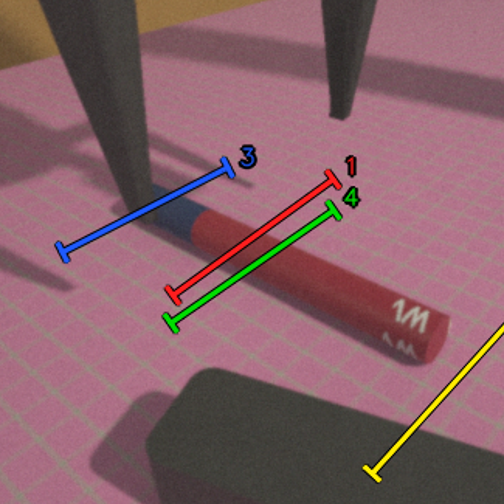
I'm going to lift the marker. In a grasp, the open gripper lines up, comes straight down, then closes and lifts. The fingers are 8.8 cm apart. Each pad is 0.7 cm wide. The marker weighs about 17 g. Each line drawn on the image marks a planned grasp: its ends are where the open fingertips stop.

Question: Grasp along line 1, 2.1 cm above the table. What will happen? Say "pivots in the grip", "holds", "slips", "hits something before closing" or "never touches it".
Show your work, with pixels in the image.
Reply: Open fingertips: (173, 295) and (333, 179)
Way in: clear.
Between the pads: nothing. They close 0.5 cm short of it.
Answer: never touches it
